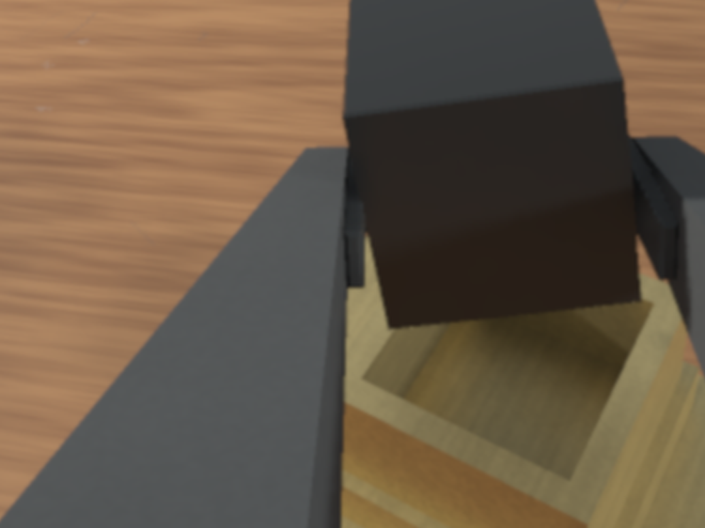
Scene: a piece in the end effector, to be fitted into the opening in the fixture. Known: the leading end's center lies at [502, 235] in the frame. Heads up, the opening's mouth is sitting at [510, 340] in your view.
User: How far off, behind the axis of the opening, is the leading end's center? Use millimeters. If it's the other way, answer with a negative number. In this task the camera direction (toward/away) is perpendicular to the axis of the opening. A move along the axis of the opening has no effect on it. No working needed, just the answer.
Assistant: 0.5

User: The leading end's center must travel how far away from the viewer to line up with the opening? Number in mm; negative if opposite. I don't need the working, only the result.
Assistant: -0.5

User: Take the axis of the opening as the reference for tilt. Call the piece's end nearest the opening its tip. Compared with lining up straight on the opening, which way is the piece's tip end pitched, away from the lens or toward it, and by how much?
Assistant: Toward the lens, 9°

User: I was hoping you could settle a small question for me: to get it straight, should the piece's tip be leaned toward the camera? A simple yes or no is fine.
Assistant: No

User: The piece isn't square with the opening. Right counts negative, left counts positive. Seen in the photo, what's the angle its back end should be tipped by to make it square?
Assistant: -6°

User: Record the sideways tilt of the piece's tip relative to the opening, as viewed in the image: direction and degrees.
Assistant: Right, 6°

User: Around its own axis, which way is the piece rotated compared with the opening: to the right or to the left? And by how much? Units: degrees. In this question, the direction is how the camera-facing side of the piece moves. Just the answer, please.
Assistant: 31 deg right

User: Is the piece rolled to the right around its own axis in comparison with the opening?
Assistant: Yes

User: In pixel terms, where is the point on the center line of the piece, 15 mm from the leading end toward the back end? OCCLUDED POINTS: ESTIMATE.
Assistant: [486, 133]

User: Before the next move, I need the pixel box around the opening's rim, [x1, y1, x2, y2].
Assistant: [360, 227, 654, 481]

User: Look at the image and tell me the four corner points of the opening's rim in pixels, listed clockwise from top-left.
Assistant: [462, 227], [654, 303], [569, 481], [360, 378]

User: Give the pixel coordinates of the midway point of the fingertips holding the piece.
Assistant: [488, 162]

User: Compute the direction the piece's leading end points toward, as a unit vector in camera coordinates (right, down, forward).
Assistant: [0.18, 0.88, 0.45]

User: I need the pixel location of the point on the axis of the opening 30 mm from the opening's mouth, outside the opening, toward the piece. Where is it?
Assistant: [509, 180]

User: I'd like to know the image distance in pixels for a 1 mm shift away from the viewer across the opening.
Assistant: 6.5

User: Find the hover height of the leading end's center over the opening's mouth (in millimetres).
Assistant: 19.9

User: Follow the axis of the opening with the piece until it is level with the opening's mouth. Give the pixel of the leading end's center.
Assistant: [503, 337]

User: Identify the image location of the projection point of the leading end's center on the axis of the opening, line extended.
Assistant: [509, 238]
